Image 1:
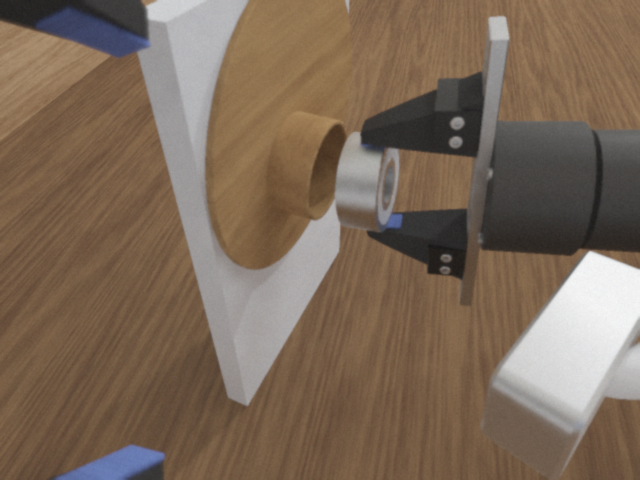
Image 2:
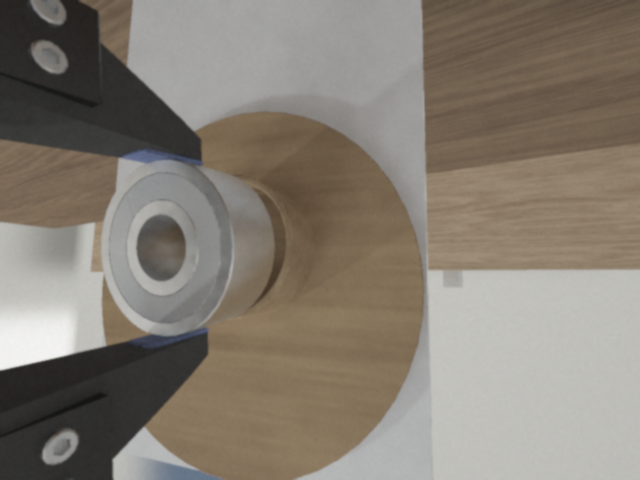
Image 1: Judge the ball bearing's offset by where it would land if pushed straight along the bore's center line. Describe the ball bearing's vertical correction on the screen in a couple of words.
Move it up

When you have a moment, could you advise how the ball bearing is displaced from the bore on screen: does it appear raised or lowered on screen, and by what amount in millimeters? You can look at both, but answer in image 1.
Lowered, 1.0 mm

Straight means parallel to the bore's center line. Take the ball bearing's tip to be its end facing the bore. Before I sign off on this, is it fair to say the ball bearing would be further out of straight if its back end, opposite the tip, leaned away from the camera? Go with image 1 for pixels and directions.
No

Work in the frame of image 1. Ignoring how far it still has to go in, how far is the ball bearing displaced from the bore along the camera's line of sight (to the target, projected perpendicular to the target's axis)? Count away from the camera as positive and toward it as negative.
-4.0 mm

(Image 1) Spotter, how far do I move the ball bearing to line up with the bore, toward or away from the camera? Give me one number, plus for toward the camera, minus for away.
-4.0 mm

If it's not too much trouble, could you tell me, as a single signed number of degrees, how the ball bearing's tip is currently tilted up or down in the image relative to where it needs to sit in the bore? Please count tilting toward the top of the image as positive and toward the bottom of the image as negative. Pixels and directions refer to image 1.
-7.6°

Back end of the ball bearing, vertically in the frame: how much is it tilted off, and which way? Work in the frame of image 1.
7.6°, up

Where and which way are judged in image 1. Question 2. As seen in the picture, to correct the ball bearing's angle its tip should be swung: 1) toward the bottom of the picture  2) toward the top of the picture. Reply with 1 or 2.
2
